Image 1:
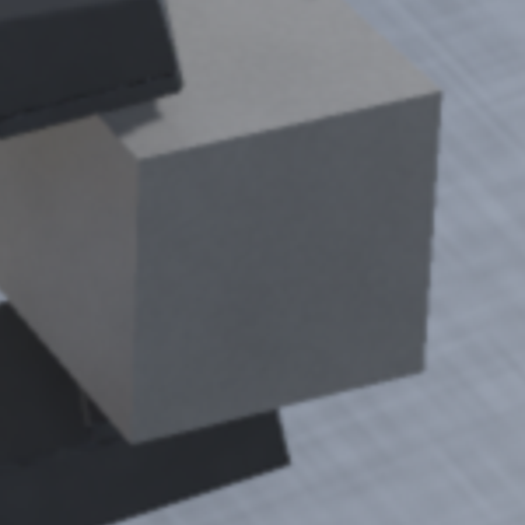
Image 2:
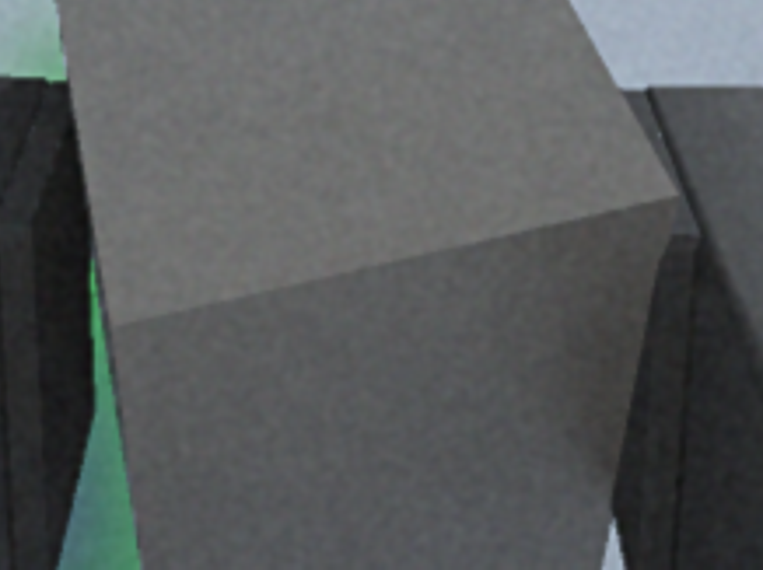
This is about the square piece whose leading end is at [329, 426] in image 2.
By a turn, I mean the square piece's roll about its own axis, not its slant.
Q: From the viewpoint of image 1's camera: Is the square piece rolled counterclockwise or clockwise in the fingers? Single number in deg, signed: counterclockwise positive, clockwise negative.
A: -16
